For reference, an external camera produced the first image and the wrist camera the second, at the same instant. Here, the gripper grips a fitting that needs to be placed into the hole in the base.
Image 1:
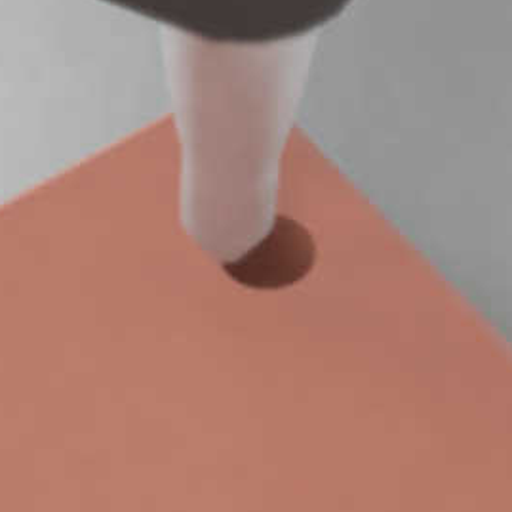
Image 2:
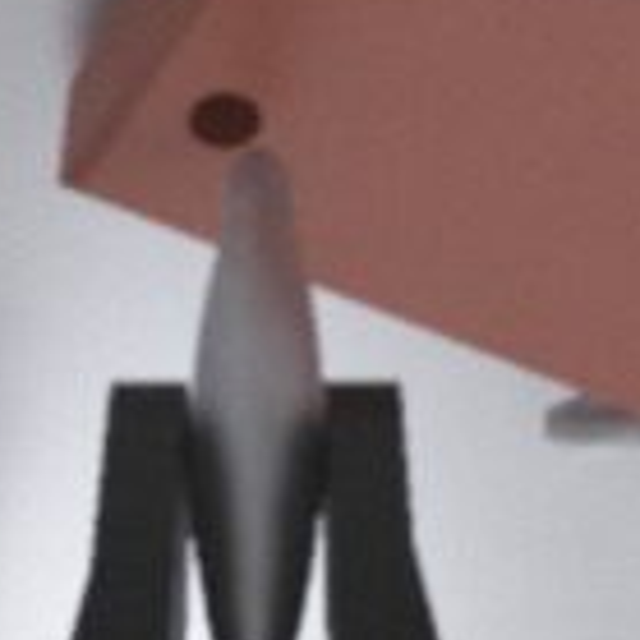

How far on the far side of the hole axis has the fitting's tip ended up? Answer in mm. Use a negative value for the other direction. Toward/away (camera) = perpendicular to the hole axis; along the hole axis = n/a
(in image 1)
-2
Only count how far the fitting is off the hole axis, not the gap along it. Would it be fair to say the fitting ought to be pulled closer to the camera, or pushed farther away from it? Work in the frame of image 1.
pushed
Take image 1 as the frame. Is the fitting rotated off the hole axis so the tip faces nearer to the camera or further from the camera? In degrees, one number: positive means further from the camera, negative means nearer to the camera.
1.1
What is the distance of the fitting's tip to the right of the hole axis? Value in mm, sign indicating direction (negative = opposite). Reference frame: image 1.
-2
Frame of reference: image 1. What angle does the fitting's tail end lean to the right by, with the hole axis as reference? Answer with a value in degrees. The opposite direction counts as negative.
2.5
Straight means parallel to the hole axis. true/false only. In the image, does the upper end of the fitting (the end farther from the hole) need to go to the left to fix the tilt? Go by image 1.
true
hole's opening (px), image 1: [267, 251]
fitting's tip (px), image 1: [225, 245]
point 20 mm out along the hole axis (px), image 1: [269, 7]
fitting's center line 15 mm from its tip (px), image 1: [236, 67]
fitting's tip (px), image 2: [260, 159]
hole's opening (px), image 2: [224, 121]
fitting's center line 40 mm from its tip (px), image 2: [254, 589]
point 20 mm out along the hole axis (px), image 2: [218, 316]
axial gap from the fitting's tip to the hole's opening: 3 mm
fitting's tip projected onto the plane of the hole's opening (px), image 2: [260, 134]
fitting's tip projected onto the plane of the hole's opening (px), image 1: [225, 277]
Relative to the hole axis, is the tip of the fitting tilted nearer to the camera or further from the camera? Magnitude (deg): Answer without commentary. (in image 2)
further, 2.7 degrees
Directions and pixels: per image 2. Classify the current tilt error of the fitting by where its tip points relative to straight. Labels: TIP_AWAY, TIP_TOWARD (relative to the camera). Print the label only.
TIP_AWAY
